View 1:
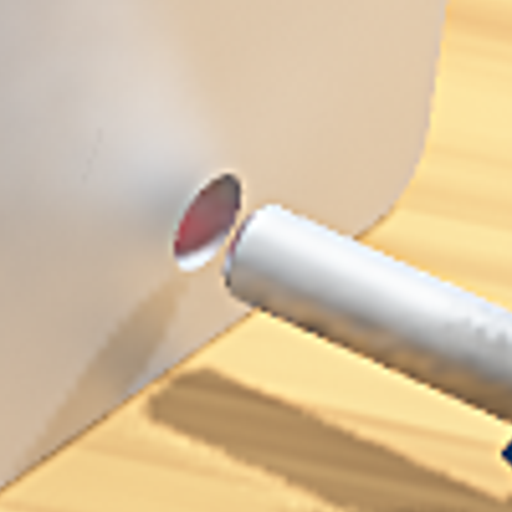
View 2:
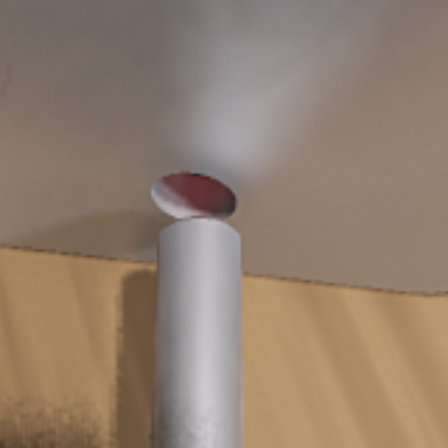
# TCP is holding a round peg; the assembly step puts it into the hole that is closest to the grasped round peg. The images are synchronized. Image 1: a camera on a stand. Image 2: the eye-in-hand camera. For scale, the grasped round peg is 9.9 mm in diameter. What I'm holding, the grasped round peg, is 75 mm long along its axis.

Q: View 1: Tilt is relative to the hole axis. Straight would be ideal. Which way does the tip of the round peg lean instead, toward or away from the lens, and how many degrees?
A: Toward the lens, 6°

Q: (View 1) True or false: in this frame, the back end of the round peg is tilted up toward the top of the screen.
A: True

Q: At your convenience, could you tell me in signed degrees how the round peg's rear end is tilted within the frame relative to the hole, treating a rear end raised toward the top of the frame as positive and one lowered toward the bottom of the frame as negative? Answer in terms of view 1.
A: +6°

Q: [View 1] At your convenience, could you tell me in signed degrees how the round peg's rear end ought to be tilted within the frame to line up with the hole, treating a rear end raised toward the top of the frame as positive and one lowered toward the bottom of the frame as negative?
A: -6°

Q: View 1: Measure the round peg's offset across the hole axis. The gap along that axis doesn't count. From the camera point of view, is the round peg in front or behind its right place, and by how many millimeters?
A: Behind, 2.0 mm
